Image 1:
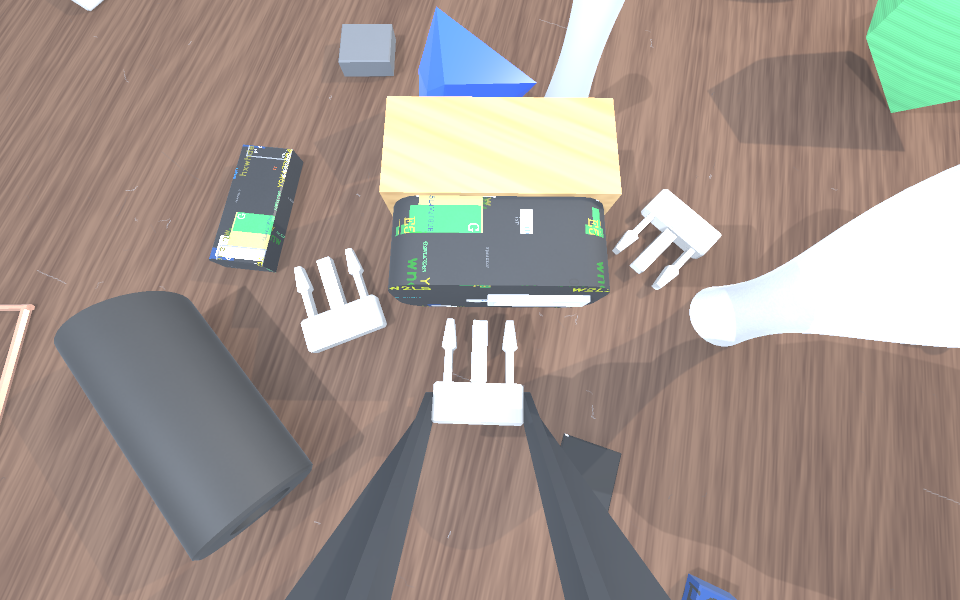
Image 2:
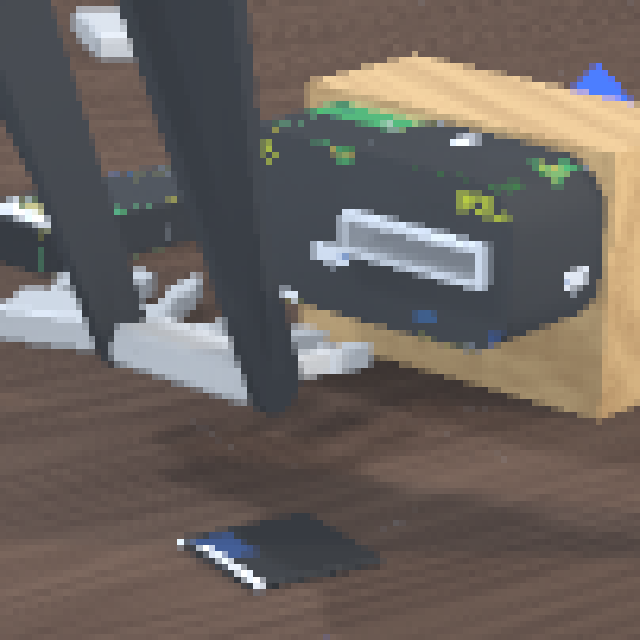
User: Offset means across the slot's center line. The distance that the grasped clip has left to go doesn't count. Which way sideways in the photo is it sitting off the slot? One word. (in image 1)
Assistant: left
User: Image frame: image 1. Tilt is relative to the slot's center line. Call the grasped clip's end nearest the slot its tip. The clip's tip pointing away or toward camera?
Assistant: away
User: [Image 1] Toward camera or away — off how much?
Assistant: 19.4 mm away from the camera.
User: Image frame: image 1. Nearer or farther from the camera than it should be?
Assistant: farther
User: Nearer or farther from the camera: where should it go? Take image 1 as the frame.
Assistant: nearer
